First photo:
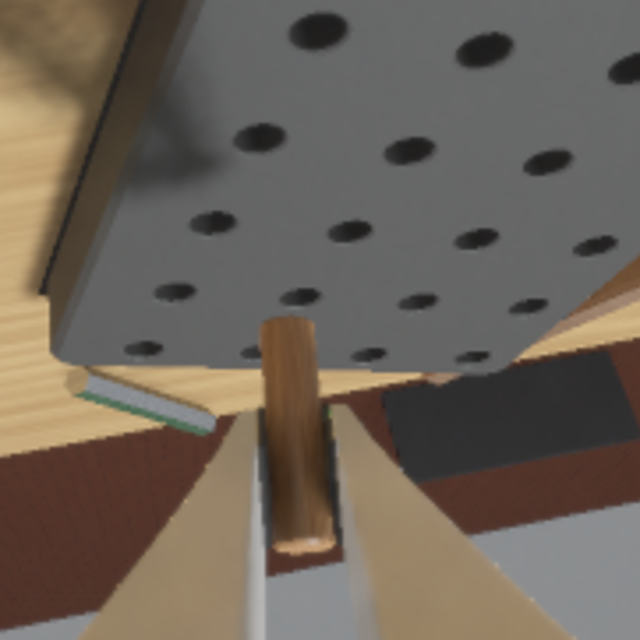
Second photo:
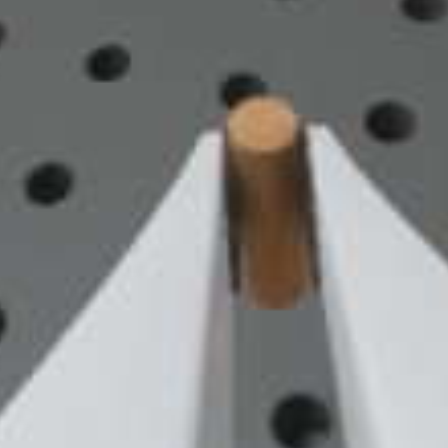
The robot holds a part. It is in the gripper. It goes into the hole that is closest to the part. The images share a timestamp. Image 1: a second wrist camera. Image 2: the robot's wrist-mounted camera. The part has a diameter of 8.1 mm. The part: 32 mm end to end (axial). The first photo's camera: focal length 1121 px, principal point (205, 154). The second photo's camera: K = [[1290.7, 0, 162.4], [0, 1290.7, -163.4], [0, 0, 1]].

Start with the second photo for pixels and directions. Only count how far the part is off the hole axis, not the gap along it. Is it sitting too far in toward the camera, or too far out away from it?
Too far out away from it

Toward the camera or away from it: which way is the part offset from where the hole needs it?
Away

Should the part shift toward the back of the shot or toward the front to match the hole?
Toward the front

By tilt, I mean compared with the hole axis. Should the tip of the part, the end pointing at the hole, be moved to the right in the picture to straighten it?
Yes

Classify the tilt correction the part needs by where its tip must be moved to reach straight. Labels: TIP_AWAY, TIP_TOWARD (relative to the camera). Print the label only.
TIP_AWAY
